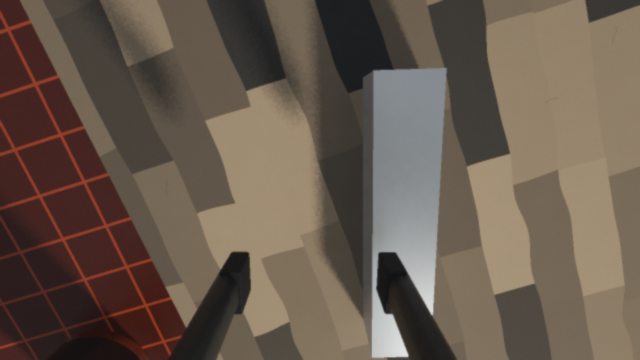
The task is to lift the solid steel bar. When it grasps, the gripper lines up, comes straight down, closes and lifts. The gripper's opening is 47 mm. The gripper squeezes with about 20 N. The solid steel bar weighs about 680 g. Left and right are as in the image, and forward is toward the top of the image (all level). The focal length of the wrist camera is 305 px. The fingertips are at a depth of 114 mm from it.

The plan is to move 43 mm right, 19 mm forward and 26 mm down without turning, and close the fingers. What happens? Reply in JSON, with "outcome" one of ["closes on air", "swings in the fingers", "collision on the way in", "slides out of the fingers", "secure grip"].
{"outcome": "secure grip"}

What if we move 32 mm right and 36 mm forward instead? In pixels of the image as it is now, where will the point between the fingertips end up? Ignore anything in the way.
(406, 177)

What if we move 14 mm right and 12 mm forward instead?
(352, 241)

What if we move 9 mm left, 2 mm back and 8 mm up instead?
(287, 288)

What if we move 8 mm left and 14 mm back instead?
(293, 303)

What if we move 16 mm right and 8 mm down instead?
(354, 260)

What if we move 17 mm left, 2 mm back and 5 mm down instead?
(271, 269)

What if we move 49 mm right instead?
(443, 270)

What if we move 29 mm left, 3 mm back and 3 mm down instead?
(238, 274)
